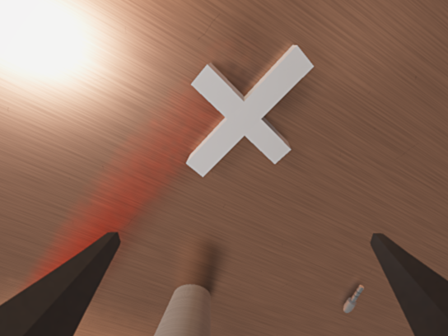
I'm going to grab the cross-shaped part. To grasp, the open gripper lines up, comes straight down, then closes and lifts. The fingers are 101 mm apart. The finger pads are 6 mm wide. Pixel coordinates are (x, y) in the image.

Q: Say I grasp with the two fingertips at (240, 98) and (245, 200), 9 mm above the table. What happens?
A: A finger hits the cross-shaped part on the way in.
